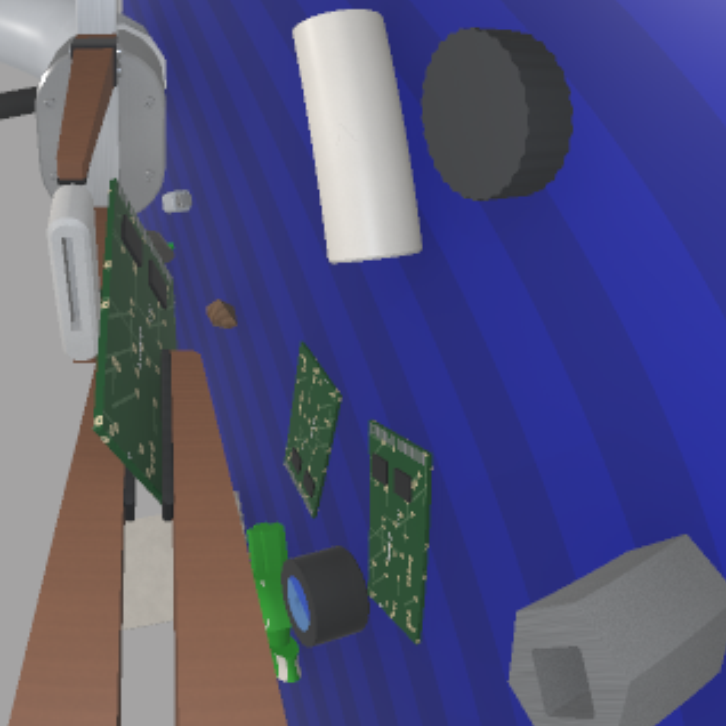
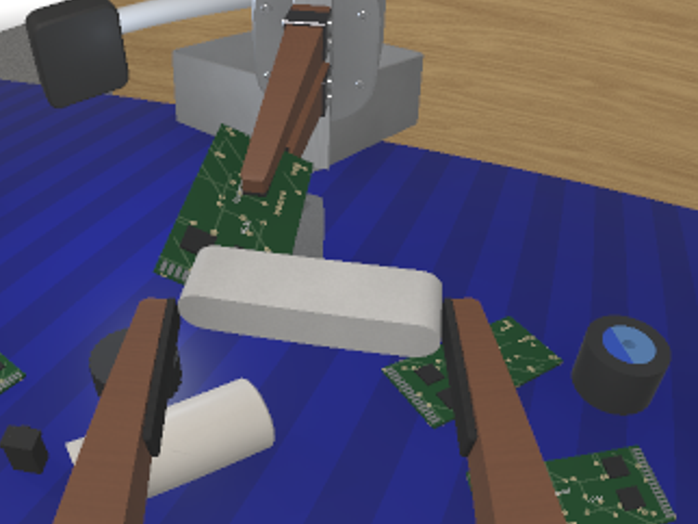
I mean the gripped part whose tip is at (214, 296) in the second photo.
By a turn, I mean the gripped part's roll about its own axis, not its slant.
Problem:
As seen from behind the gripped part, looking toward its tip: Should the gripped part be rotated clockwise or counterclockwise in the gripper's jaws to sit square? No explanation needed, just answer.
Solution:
clockwise

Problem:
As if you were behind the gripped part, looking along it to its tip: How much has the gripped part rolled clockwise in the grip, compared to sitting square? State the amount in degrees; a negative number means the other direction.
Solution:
-24
